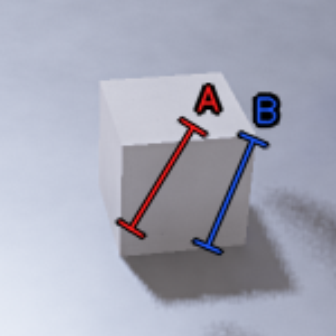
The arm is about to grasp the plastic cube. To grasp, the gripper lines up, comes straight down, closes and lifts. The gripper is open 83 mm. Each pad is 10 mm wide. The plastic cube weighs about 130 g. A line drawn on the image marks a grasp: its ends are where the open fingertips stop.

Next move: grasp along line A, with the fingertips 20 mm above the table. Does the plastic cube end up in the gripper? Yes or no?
Yes
